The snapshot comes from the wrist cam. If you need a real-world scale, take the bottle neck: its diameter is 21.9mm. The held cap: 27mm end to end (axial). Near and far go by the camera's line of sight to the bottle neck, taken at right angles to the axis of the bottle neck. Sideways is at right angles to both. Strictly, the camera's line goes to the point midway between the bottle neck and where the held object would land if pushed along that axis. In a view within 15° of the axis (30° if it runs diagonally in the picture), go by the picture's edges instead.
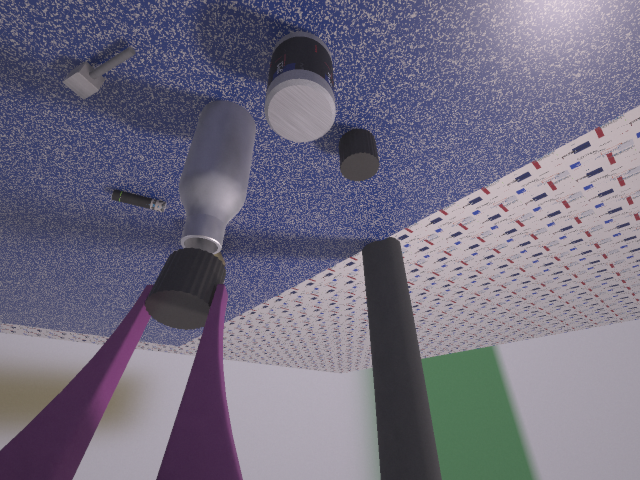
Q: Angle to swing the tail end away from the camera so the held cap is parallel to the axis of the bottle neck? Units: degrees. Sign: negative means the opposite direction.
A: +16
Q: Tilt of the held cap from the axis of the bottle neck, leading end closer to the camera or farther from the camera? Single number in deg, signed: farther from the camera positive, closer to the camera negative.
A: +16
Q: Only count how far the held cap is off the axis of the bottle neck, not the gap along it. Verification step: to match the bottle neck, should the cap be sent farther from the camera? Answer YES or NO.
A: YES
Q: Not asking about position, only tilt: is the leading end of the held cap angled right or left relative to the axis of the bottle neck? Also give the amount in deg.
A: right, 7°
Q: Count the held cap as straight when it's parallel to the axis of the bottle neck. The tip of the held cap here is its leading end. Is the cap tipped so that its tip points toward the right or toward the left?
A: Its tip points toward the right.
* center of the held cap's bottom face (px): (197, 268)
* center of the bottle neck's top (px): (201, 246)
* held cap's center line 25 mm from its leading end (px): (181, 308)
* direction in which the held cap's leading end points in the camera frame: [-0.02, -0.65, 0.76]
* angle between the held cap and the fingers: 0°
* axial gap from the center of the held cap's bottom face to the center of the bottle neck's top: 16 mm
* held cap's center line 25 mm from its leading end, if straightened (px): (186, 316)
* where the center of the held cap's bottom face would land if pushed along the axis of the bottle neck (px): (203, 241)
